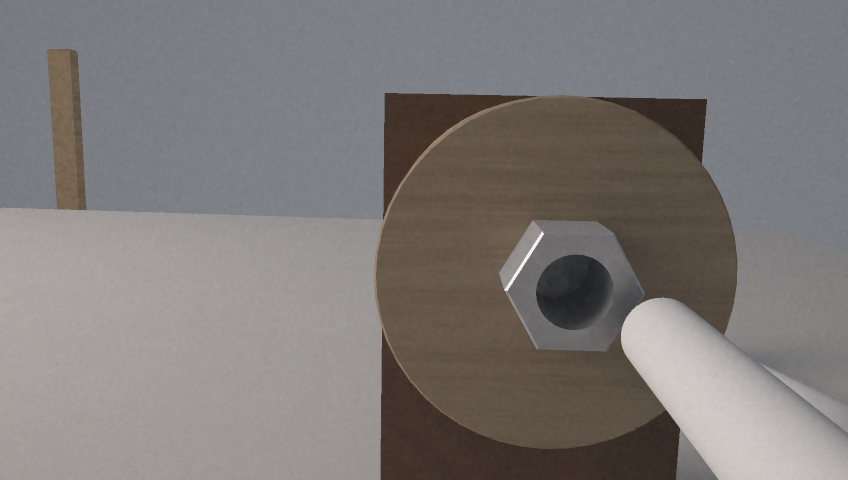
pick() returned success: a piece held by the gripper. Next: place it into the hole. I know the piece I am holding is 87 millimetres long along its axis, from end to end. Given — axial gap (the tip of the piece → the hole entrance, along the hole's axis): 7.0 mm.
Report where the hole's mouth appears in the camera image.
(575,292)
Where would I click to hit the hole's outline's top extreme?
(576,254)
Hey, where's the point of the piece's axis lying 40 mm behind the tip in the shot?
(769,447)
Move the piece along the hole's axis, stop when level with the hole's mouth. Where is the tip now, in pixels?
(648,323)
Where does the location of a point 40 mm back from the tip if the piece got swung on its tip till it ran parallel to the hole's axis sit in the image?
(769,447)
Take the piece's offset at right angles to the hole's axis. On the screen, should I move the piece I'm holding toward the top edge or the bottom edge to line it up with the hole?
top
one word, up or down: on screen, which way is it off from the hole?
down
